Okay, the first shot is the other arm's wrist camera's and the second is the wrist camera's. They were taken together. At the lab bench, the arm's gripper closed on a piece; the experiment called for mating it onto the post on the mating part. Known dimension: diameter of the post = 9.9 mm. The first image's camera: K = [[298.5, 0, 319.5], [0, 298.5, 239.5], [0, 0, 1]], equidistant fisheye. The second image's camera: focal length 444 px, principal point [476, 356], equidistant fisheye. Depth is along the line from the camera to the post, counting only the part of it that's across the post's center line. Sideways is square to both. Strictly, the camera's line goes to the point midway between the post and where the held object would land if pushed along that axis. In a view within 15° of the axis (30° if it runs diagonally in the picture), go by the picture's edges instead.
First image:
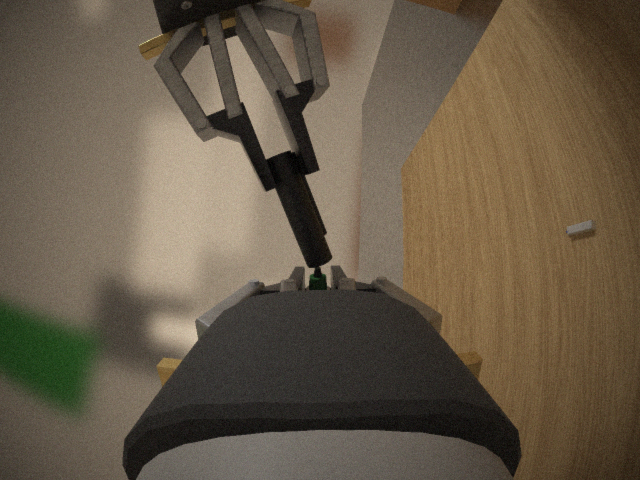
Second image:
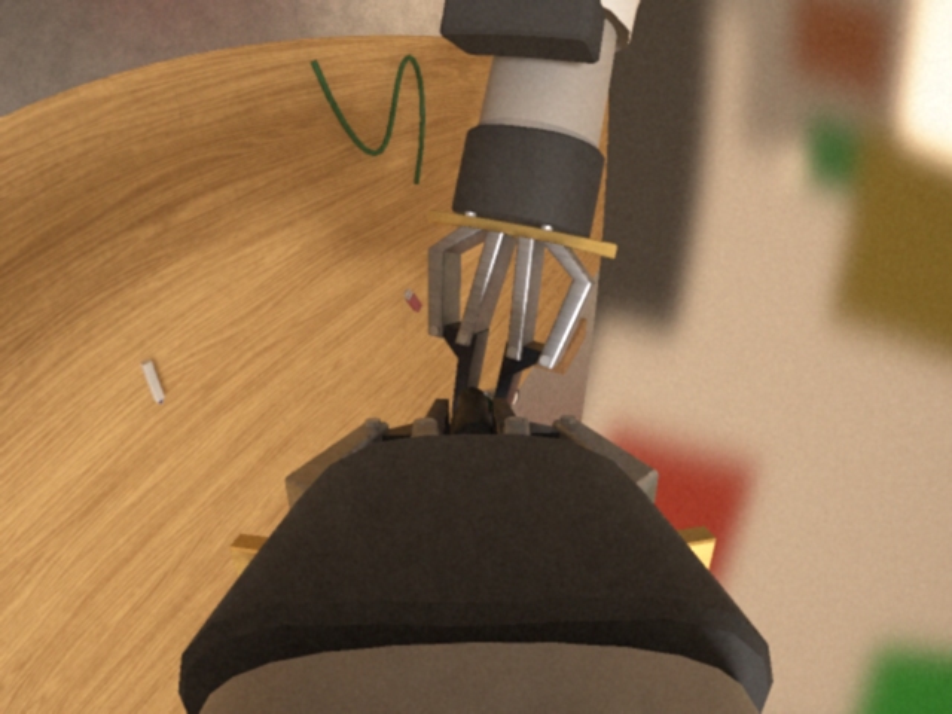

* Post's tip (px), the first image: [317, 267]
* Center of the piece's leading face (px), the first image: [320, 261]
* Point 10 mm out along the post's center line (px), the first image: [317, 249]
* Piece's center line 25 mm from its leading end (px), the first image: [301, 216]
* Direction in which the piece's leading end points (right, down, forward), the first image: [0.36, 0.90, 0.25]
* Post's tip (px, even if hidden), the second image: [476, 408]
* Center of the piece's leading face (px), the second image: [472, 400]
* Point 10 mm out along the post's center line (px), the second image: [469, 411]
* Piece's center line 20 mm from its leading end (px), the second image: [472, 412]
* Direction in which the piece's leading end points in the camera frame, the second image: [-0.02, -0.15, 0.99]
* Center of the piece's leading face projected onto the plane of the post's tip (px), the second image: [475, 399]
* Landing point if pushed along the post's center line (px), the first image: [320, 270]
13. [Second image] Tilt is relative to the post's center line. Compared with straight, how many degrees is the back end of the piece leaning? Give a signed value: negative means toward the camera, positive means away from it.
-15°
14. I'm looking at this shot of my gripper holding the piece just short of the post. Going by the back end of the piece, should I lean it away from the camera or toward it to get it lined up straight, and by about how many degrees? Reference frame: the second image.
Away from the camera, 15°
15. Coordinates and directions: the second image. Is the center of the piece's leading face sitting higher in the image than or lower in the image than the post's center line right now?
Higher
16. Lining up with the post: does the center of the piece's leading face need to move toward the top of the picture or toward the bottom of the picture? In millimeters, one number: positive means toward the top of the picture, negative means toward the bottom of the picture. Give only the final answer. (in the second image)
-3.9
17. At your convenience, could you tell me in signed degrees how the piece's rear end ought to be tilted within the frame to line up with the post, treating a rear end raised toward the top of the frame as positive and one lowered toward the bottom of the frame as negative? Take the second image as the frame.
+14°
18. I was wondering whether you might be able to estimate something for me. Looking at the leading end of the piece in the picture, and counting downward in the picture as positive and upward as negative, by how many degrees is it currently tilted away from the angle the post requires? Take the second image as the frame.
-14°
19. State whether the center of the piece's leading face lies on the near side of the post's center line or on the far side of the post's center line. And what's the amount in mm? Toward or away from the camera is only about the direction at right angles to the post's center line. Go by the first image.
4.0 mm to the near side
